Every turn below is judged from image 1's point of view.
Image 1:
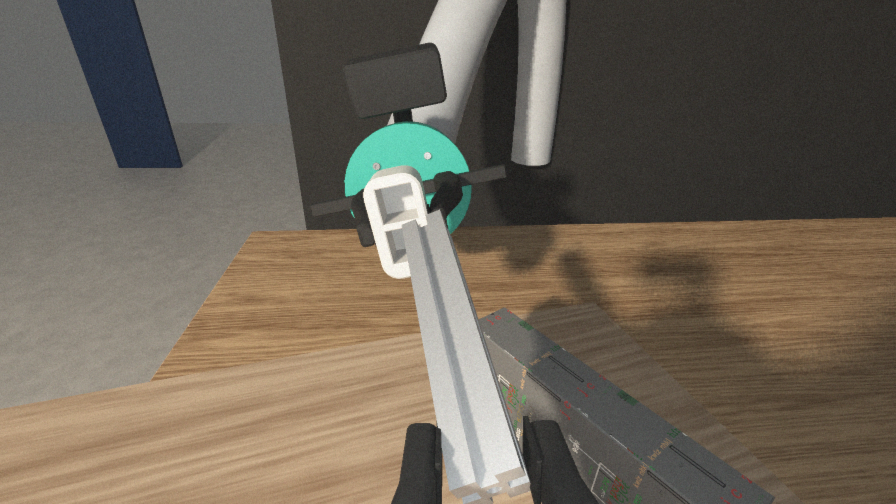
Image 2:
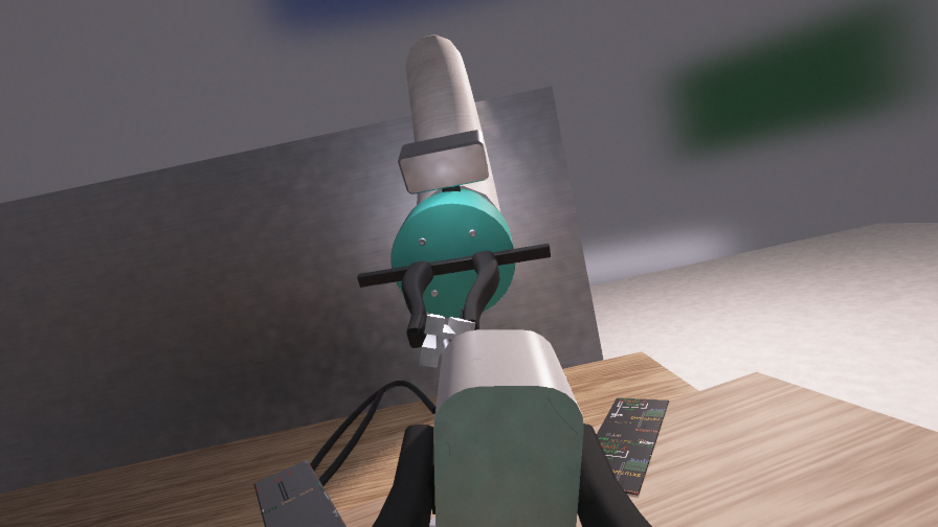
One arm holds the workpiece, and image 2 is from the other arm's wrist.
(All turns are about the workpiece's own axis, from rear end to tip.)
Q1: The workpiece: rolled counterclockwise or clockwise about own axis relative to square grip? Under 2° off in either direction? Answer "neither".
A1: counterclockwise
